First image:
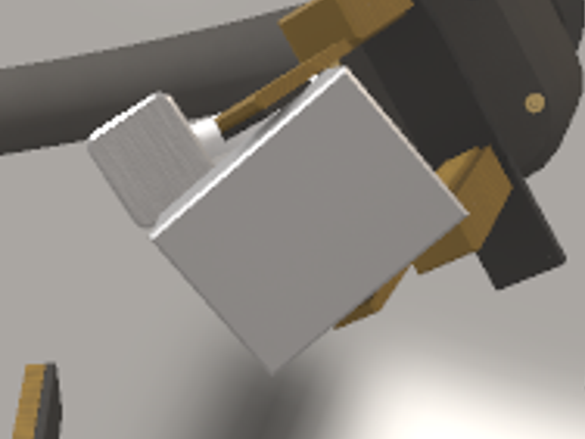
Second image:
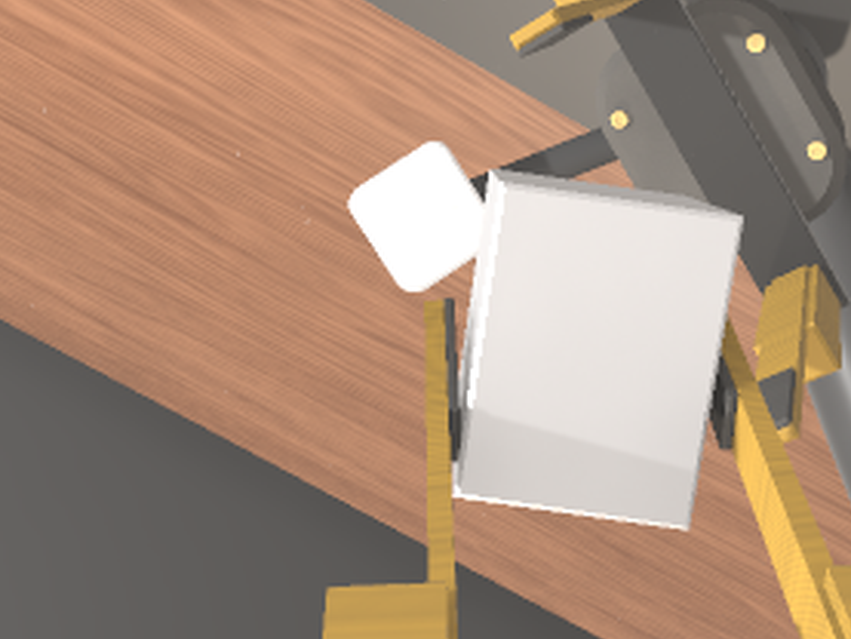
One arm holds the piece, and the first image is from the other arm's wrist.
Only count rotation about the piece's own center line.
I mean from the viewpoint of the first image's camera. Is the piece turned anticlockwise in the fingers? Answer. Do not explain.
Yes
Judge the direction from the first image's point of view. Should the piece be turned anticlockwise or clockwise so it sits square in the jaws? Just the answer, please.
Clockwise
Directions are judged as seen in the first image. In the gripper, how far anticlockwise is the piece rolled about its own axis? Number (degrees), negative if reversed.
11
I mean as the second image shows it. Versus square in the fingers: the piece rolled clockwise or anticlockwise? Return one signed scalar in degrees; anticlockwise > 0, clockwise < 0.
-11
